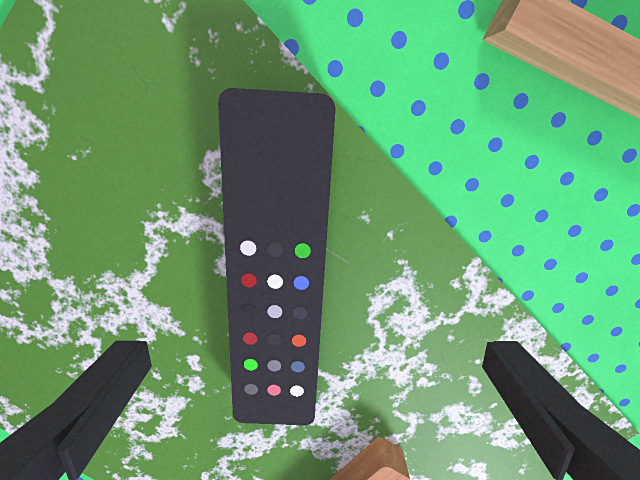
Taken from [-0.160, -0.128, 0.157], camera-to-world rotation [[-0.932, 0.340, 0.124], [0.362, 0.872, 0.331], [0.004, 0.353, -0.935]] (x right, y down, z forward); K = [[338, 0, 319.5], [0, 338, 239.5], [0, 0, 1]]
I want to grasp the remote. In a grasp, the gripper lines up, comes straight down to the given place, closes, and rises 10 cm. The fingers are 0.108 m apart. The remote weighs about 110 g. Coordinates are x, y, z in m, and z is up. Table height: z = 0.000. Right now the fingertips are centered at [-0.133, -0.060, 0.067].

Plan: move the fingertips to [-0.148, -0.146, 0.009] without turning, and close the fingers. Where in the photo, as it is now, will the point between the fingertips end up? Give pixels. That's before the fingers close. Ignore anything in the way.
[273, 80]

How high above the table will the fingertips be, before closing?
0.009 m

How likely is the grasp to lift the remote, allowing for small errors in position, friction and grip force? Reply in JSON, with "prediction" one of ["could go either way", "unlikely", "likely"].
{"prediction": "unlikely"}

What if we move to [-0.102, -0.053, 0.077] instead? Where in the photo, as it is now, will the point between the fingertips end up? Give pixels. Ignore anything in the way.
[232, 420]

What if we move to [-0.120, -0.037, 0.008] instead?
[309, 318]

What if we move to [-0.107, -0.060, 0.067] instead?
[242, 377]

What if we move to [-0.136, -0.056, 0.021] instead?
[325, 290]
